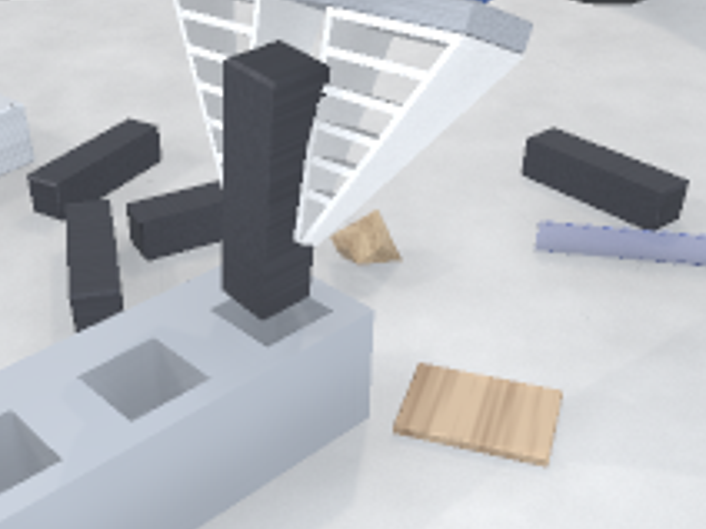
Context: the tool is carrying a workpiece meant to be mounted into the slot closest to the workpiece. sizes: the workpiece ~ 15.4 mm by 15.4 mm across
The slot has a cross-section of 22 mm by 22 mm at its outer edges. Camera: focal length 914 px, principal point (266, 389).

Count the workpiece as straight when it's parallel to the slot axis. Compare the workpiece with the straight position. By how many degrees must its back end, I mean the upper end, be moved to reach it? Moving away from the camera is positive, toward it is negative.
+5.5°

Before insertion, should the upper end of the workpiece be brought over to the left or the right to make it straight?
left

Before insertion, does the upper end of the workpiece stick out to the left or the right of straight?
right

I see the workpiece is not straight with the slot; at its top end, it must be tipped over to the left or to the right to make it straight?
It must be tipped to the left.

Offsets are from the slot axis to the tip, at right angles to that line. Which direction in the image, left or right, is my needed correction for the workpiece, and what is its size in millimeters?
Right, 1.4 mm
